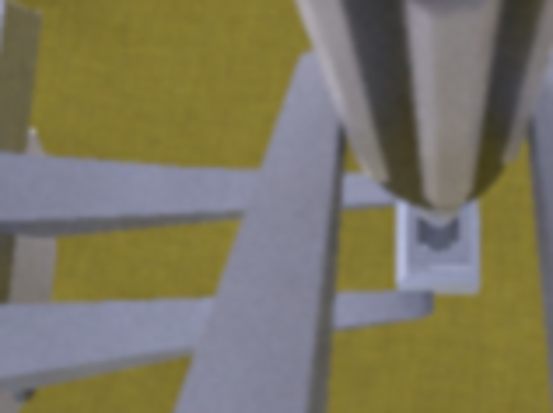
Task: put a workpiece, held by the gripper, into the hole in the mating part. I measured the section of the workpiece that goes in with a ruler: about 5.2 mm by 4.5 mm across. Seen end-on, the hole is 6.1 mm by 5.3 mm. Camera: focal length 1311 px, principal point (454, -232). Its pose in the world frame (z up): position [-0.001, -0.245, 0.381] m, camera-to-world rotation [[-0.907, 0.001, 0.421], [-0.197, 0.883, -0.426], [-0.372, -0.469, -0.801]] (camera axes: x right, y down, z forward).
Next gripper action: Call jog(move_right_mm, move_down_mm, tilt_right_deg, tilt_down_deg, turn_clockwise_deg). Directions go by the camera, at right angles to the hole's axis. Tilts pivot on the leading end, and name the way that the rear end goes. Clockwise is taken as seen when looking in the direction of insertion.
jog(-0.1, 0.2, 0, 0, 0)
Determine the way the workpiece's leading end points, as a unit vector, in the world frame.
[0.39, -0.01, -0.92]
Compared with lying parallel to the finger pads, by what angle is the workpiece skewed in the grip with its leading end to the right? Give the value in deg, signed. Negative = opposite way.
0.1
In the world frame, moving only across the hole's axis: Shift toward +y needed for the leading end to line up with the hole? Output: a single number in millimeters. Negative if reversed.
0.3
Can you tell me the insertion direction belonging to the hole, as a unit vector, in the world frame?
[0.39, 0.00, -0.92]
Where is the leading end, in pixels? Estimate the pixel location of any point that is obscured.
(438, 205)
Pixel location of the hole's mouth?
(437, 229)
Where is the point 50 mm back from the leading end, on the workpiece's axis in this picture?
(437, 128)
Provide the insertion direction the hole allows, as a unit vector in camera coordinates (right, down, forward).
[-0.01, 0.43, 0.90]
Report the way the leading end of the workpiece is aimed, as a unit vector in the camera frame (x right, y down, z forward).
[-0.01, 0.43, 0.90]
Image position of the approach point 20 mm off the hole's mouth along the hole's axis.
(437, 209)
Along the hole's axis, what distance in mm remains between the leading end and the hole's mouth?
Hard to tell when looking along the axis: roughly 10 to 29 mm. A side view would help.
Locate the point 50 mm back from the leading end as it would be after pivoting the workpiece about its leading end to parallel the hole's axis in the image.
(438, 125)
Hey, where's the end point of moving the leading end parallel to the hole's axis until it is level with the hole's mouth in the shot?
(439, 227)
